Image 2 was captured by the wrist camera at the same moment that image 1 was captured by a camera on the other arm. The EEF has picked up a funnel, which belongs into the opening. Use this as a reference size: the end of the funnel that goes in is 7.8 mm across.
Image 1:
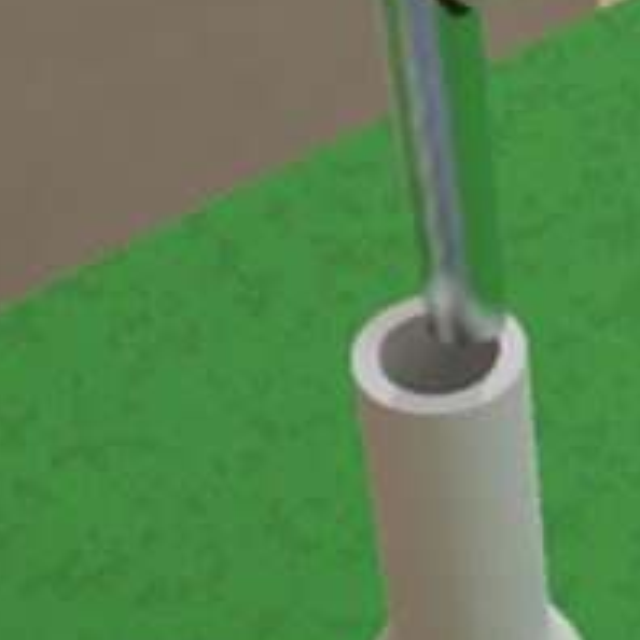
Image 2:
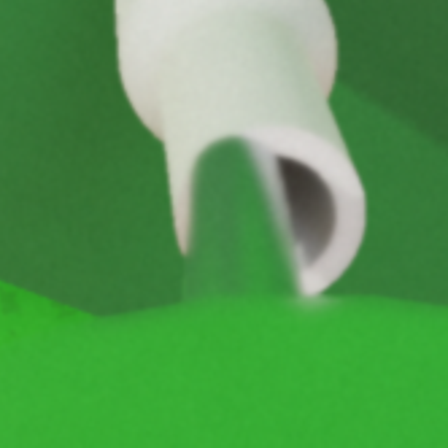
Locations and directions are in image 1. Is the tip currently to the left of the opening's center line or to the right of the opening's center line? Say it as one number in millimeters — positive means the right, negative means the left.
2.4

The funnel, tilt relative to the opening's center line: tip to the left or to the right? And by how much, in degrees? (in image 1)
right, 1 degree

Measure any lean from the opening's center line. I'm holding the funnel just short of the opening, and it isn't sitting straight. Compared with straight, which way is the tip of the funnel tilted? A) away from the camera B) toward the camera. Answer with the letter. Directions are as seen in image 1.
B

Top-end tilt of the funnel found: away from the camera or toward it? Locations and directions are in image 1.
The top end is tilted 3° away from the camera.

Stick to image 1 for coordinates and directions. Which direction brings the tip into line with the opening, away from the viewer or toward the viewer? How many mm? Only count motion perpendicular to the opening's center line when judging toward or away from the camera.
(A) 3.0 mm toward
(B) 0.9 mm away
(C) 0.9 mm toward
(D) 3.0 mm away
A

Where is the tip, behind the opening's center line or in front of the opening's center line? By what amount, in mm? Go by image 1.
behind, 3.0 mm
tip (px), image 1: (467, 318)
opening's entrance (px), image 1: (438, 352)
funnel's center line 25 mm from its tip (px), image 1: (432, 41)
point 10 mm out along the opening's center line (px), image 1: (427, 251)
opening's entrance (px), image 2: (271, 218)
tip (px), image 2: (235, 179)
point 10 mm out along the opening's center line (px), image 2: (286, 276)
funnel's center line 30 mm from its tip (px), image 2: (249, 384)
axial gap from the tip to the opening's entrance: 0.3 mm
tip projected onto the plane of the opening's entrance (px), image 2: (235, 177)
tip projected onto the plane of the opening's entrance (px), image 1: (467, 322)
